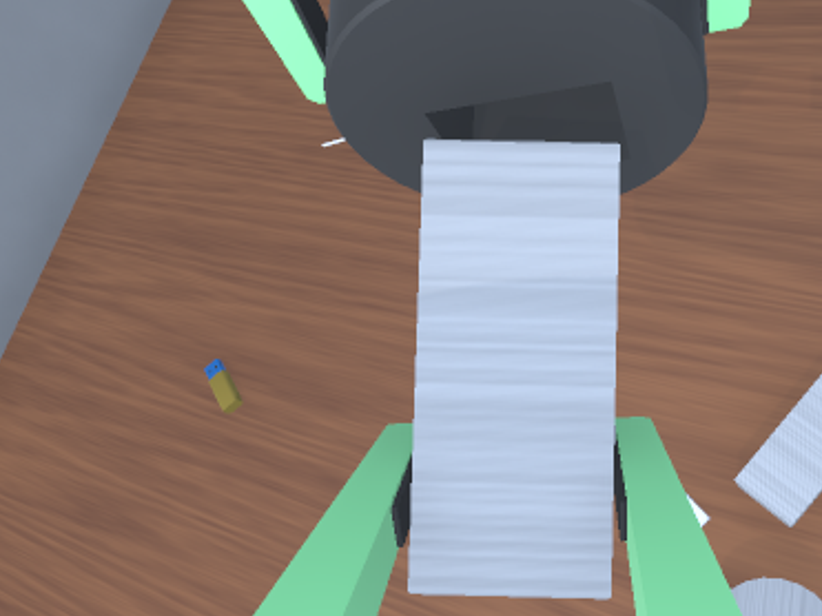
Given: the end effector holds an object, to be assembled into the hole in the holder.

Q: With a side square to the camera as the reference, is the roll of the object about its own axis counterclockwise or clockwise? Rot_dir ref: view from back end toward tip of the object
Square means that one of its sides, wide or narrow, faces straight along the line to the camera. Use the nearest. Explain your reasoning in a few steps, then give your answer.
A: Across its tip, its midline runs from [439, 163] to [612, 166]
Square to the camera, that would run from [438, 160] to [612, 169]
So it's rolled about 4° counterclockwise
=> Counterclockwise
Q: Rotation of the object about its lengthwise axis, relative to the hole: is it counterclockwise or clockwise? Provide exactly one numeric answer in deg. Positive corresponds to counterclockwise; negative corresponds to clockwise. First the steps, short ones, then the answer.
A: Across its tip, its midline runs from [439, 163] to [612, 166]
Matched to the hole, that would run from [445, 170] to [611, 159]
So it's rolled about 13° clockwise
=> -13
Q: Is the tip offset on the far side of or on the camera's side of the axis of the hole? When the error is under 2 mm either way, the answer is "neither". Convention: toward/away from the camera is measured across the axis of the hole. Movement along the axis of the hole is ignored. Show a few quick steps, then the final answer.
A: Tip at [526, 164], hole at [533, 137]
Gap along the axis ≈ 8.8 mm
Pushed straight in, it lands at [525, 122]
Its miss has a component of 14.9 px towards the camera
Scale that way ≈ 3.17 px/mm
Offset = 14.9 / 3.17 = 4.7 mm
=> Camera's side
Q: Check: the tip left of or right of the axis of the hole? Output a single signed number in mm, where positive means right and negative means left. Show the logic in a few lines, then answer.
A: Tip at [526, 164], hole at [533, 137]
Gap along the axis ≈ 8.8 mm
Pushed straight in, it lands at [525, 122]
Its miss has a component of 7.8 px left
Scale that way ≈ 5.26 px/mm
Offset = 7.8 / 5.26 = 1.5 mm
=> -1.5
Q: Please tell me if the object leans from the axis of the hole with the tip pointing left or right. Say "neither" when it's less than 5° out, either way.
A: neither
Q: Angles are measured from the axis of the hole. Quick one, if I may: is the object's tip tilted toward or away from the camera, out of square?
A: Toward
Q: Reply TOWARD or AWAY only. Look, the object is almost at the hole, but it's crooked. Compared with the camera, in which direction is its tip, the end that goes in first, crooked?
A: TOWARD
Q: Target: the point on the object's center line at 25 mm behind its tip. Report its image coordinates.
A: [522, 299]
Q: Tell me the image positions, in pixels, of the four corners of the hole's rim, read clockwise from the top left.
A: [424, 113], [611, 81], [631, 159], [472, 182]
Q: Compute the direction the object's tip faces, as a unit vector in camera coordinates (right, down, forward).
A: [0.02, -1.00, 0.05]
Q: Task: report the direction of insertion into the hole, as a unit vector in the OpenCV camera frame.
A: [-0.02, -0.97, 0.24]
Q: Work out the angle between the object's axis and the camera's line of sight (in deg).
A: 69
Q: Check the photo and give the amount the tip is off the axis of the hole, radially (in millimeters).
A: 4.9
